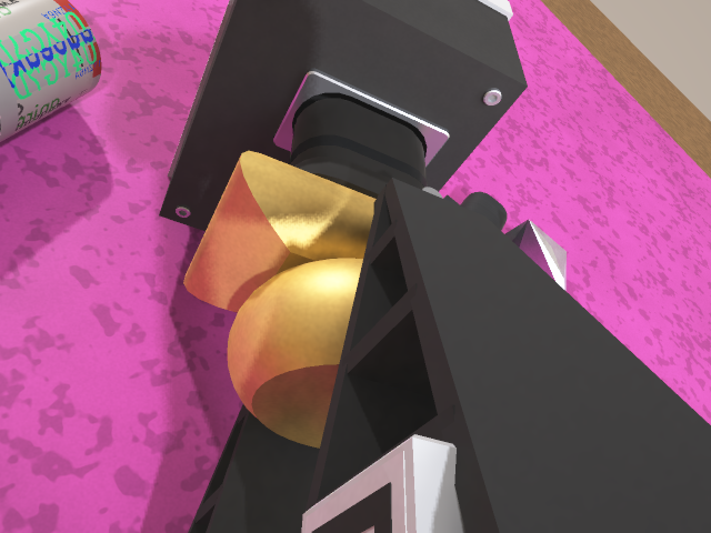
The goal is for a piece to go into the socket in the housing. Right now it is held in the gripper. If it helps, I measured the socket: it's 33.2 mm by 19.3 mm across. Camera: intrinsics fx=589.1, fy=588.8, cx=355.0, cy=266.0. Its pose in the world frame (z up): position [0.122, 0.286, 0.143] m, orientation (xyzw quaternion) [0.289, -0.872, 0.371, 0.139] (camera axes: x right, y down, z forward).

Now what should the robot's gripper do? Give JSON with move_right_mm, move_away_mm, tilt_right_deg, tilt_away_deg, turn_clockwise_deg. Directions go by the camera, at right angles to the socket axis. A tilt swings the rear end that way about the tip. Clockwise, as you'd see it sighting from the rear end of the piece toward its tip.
{"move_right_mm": 0.1, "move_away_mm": 0.0, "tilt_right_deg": 0, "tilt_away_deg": 0, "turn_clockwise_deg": 0}
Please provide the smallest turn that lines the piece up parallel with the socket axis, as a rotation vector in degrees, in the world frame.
[0, 0, 0]
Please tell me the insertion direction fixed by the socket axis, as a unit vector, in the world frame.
[0.43, -0.90, 0.00]
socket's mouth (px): [360, 140]
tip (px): [360, 140]
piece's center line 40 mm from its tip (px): [357, 271]
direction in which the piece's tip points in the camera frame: [0.02, -0.76, 0.65]
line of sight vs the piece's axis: 38°
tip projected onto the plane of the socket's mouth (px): [360, 140]
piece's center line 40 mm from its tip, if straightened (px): [357, 271]
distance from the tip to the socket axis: 0 mm
